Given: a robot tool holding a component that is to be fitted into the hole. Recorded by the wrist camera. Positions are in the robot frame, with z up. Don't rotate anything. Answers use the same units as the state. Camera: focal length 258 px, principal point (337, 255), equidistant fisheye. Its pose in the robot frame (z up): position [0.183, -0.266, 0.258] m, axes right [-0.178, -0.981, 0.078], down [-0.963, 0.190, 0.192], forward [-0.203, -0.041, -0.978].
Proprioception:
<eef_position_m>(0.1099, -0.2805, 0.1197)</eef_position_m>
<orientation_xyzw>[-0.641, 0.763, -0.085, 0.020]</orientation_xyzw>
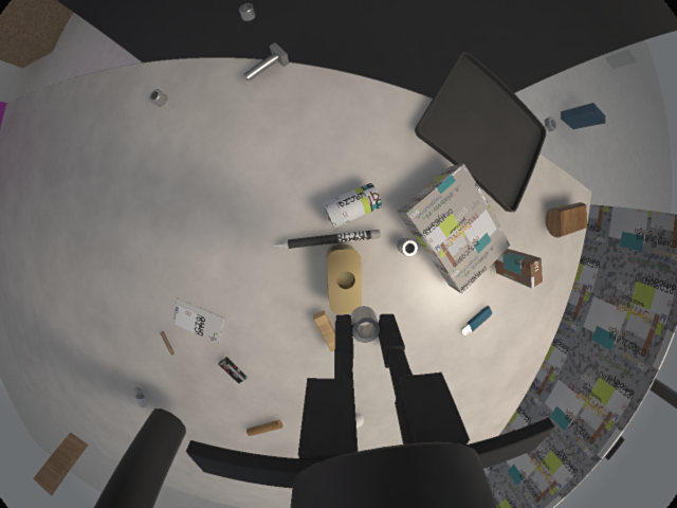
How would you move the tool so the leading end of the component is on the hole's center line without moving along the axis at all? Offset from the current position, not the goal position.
(0.0019, 0.0018, 0.0000)

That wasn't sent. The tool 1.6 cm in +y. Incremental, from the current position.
(0.0000, 0.0160, 0.0000)
